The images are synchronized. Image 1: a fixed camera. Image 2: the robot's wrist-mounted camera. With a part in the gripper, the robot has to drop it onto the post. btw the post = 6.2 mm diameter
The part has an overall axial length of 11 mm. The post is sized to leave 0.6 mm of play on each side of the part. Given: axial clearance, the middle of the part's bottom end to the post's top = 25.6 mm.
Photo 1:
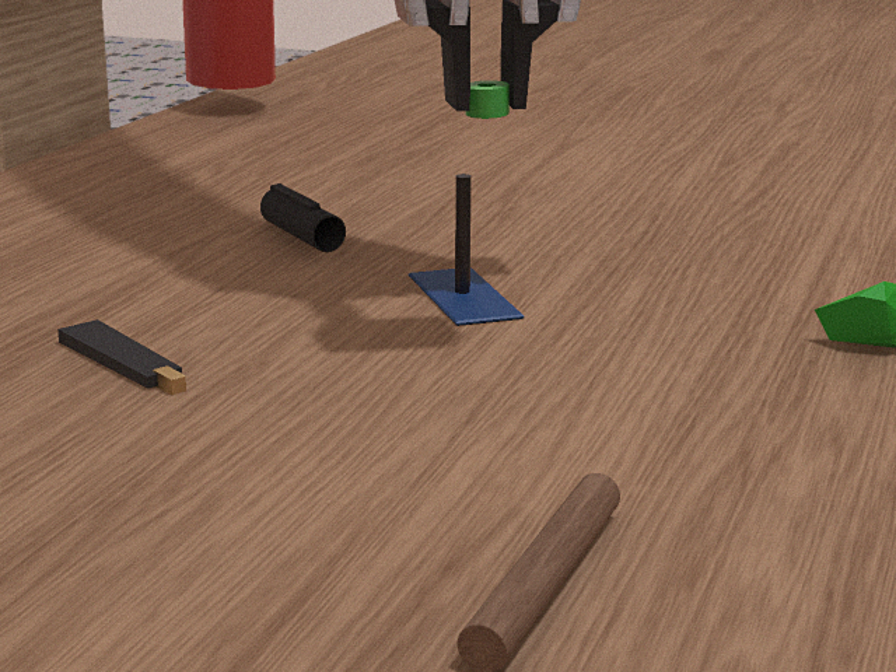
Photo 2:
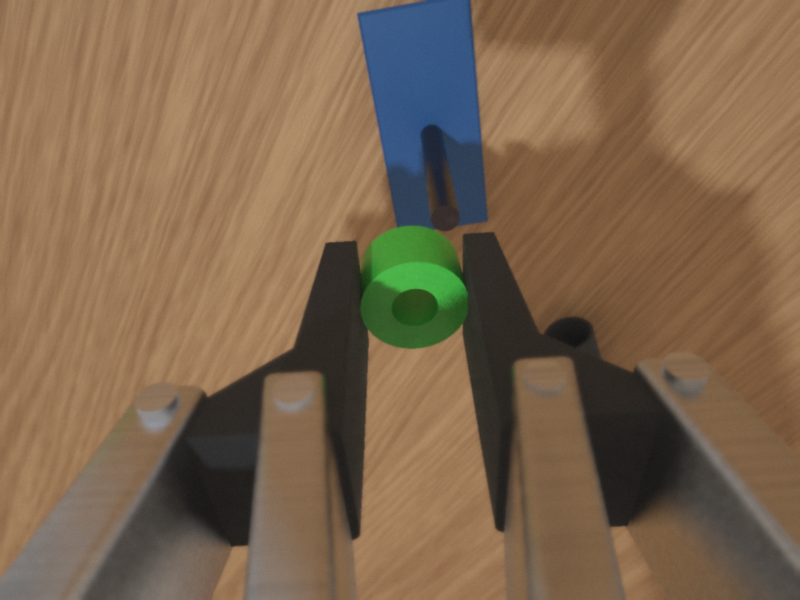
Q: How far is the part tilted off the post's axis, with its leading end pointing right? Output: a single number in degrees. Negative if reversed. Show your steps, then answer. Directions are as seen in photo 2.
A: Leading end at (409, 268)
10 mm back along its center line: (414, 302)
If it were straight, that would be at (411, 302)
The difference has a component of 2.3 px right
At about 6.23 px/mm, that's 2.3 / 6.23 = 0.4 mm
Its tail end leans asin(0.4 / 10) = 2° that way, so its leading end points left
So: -2
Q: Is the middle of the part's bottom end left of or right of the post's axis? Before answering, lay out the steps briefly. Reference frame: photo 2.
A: Leading end at (409, 268), post at (445, 218)
Gap along the axis ≈ 25.6 mm
Pushed straight on, it lands at (406, 200)
Its miss has a component of 37.0 px left
Scale that way ≈ 4.73 px/mm
Offset = 37.0 / 4.73 = 7.8 mm
So: left
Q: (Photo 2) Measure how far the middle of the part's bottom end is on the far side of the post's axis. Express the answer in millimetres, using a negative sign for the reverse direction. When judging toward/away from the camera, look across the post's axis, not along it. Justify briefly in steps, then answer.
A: Photo 2: leading end at (409, 268), post at (445, 218)
Photo 1: leading end at (487, 113), post at (463, 175)
Let g be the gap along the axis, d the offset away from photo 2's camera, and s the offset to the right in photo 2
s ≈ -7.8 mm
In photo 2 it looks 7.4 mm out along the axis: 0.49 g + 0.87 d + 0.06 s = 7.4
In photo 1 it looks 24.1 mm out along the axis: 0.97 g + 0.24 d - 0.07 s = 24.1
Solving: g = 25.6 mm, d = -5.4 mm
So: -5.4
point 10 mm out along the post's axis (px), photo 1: (463, 151)
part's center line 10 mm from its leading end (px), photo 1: (486, 88)
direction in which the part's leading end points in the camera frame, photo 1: [0.03, 0.93, 0.35]
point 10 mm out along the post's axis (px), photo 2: (449, 242)
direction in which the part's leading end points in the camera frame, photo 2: [-0.06, -0.59, 0.80]
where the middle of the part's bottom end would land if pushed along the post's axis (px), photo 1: (486, 177)
